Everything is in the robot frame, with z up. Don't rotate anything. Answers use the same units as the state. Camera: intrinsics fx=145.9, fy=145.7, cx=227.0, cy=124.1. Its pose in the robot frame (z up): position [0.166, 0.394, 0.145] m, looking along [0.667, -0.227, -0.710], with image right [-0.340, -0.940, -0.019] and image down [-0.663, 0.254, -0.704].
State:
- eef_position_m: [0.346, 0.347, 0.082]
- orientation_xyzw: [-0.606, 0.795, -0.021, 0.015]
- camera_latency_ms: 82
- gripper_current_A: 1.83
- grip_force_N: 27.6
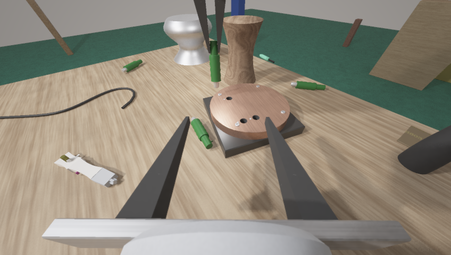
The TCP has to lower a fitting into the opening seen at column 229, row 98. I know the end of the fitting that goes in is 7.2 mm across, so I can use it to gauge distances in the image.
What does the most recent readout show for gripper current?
1.83 A
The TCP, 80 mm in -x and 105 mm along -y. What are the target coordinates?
[0.266, 0.242, 0.082]
